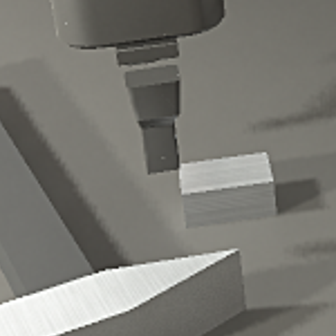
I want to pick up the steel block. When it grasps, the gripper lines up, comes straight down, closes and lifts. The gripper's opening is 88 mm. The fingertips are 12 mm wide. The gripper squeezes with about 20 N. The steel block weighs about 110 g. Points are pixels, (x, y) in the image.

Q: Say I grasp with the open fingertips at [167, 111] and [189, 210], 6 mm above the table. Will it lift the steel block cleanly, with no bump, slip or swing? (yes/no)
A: no
